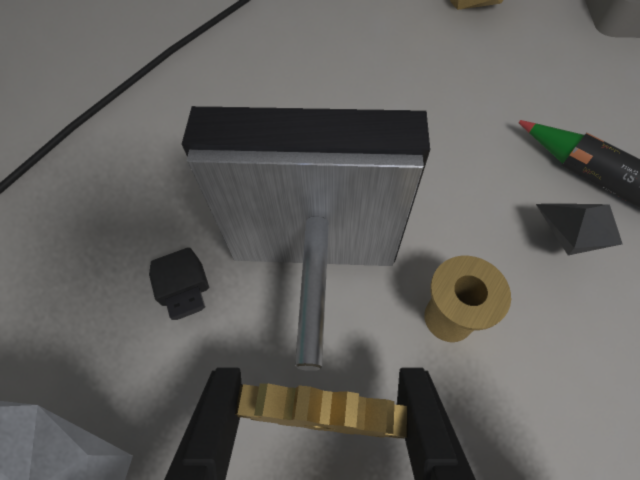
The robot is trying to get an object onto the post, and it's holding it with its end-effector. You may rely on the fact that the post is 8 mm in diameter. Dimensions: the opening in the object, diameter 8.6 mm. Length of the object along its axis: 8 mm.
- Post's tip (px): (308, 368)
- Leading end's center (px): (322, 398)
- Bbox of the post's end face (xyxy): [296, 365, 320, 370]
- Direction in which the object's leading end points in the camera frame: [0.12, -0.89, 0.44]
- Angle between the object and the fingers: 43°
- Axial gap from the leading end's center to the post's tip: 7.9 mm
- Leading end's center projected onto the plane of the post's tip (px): (324, 370)
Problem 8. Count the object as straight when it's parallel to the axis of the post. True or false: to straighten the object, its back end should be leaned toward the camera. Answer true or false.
true
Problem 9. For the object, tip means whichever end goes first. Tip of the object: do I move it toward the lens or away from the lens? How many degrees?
Away from the lens, 2°
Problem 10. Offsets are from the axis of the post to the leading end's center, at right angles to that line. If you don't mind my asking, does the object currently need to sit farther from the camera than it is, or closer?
closer
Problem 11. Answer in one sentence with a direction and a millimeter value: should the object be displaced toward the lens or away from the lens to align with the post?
It should be displaced 2.5 mm toward the lens.
